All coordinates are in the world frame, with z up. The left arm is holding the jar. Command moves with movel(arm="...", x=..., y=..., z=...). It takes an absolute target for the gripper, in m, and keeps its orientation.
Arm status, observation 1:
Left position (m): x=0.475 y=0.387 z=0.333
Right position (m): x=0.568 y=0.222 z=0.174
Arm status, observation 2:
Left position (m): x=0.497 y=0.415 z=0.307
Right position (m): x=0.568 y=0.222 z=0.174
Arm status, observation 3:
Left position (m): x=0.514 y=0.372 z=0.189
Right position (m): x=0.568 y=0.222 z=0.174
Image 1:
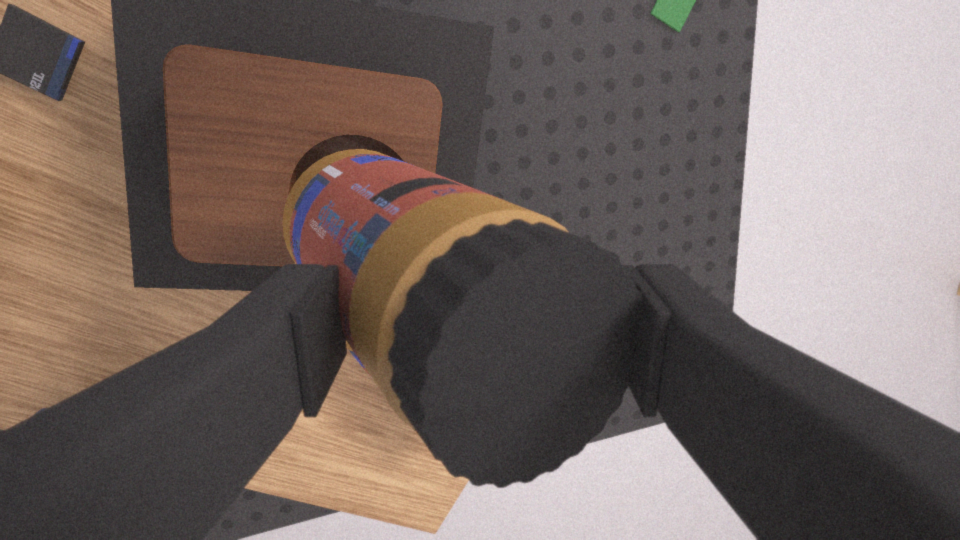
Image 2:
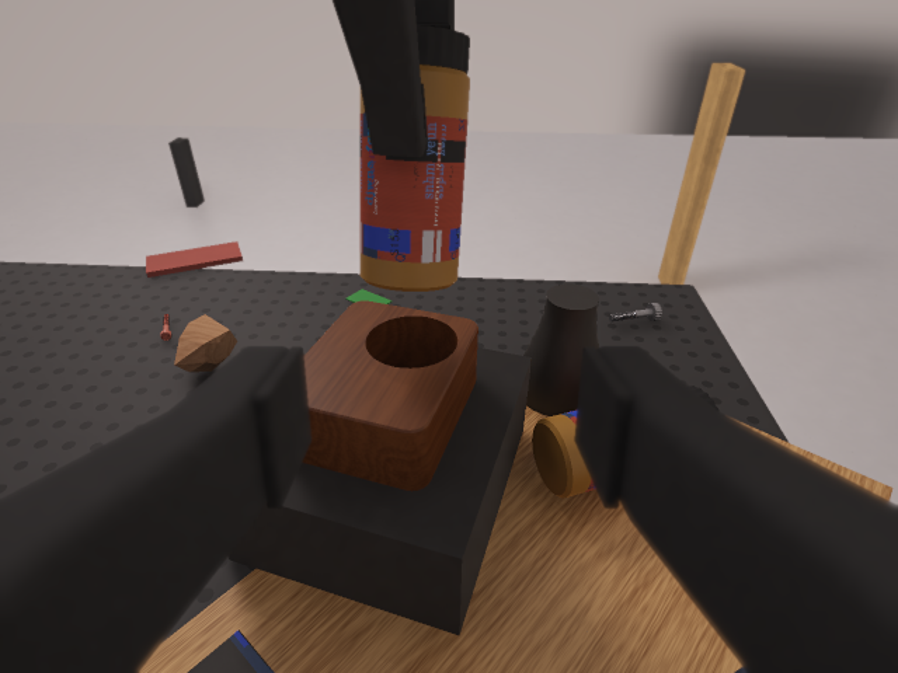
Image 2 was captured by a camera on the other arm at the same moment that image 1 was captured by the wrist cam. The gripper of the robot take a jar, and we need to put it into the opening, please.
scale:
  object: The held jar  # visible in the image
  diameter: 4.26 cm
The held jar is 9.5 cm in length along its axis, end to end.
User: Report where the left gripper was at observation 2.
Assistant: x=0.497 y=0.415 z=0.307
